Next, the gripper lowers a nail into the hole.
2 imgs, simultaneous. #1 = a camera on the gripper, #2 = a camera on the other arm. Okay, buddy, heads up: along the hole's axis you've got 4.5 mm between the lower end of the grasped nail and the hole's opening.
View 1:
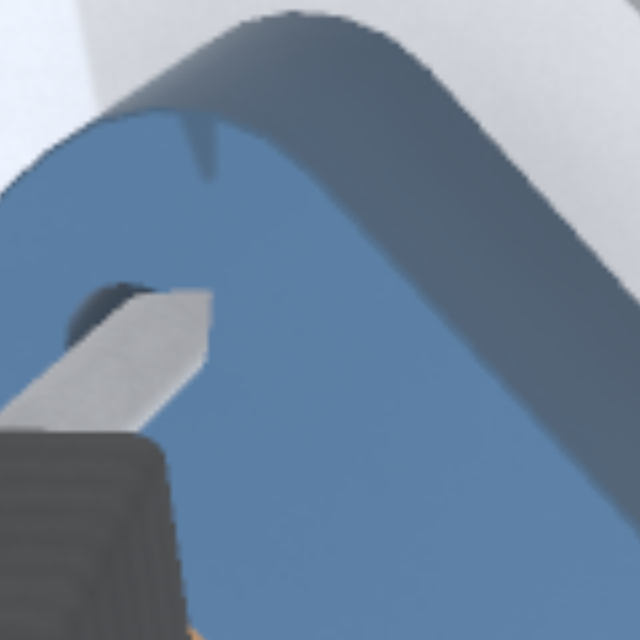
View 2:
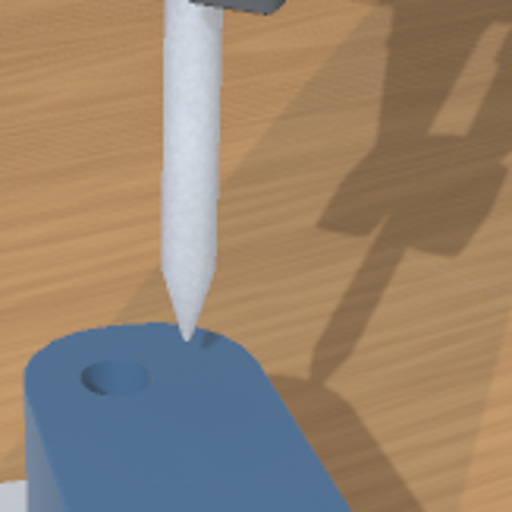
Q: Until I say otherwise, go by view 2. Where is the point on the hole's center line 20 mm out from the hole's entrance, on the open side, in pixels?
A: (115, 216)
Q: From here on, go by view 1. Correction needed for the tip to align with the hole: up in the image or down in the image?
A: Down
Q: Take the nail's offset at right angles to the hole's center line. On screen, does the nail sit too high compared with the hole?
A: Yes
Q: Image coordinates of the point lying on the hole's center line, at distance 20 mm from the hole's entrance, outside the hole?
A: (11, 452)
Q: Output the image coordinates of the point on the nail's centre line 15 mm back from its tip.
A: (123, 373)
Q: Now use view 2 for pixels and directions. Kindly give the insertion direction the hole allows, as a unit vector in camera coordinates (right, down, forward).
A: [0.04, 0.91, 0.42]
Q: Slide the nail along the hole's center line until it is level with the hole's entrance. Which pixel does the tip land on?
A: (186, 373)
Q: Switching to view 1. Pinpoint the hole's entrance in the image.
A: (128, 344)
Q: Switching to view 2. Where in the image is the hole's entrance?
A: (115, 377)
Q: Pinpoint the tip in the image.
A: (187, 338)
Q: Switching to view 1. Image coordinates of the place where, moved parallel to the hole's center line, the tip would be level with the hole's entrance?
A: (226, 276)
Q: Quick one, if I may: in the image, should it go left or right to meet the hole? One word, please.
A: left
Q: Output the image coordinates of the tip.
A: (204, 296)
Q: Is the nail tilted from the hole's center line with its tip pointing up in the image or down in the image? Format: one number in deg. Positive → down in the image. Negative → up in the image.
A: 0
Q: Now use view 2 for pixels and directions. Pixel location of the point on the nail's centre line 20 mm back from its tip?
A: (190, 174)
